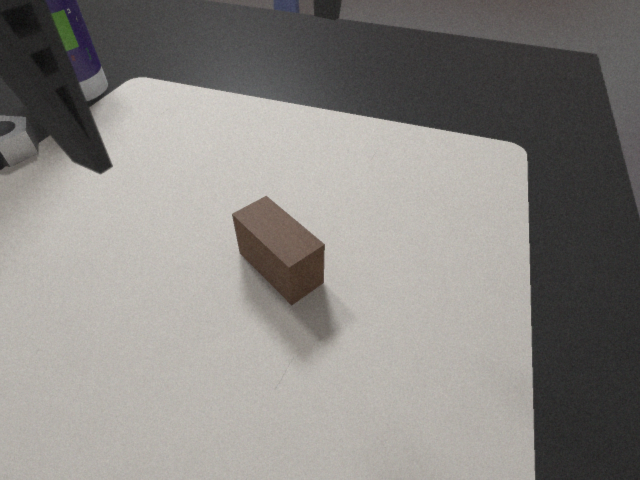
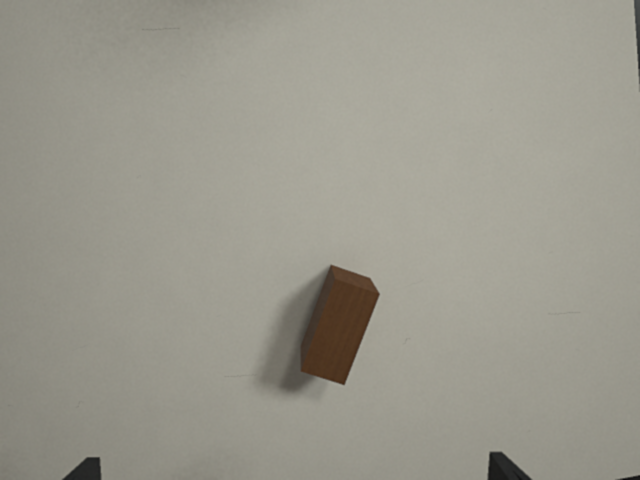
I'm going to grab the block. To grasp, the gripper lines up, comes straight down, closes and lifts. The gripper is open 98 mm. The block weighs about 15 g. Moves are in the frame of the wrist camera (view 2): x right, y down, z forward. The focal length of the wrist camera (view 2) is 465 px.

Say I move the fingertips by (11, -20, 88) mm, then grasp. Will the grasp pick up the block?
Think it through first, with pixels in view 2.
Open fingertips: (221, 326) and (442, 326)
Their height above the table: 19 mm
Way in: clear.
The fingers overlap it by 9 mm from their tips.
Width at the pads: 24 mm
Once gripped, the pads press on it about 10° from head-on.
Weight: about 15 g
Center of mass: (337, 322), 0 mm horizontally from the middle of where it's gripped
The pads can hold that.
Answer: Yes.

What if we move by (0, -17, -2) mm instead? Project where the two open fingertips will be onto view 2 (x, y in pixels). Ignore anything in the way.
(96, 409) and (491, 405)
